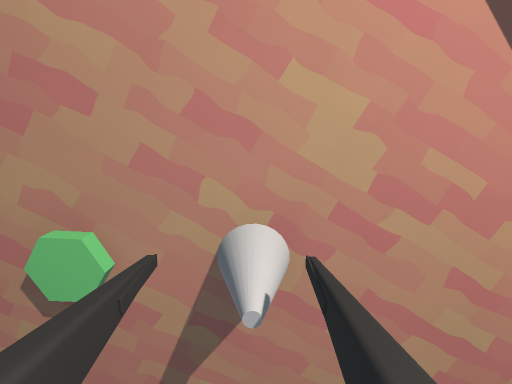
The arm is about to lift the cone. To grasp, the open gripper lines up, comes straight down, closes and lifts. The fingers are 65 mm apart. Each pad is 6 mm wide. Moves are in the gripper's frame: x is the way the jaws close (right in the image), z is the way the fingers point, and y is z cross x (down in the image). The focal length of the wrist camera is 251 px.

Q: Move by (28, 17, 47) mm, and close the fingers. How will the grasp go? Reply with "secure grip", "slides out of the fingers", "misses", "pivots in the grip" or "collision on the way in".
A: collision on the way in

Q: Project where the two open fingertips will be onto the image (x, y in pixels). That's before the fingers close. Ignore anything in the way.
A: (232, 247) and (334, 248)

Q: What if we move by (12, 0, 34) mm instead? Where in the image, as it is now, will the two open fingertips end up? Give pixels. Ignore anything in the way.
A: (200, 230) and (314, 231)

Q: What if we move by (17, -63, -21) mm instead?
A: (171, 102) and (389, 105)

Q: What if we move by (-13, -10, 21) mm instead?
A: (146, 220) and (273, 221)

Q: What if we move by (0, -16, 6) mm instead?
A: (160, 220) and (304, 222)
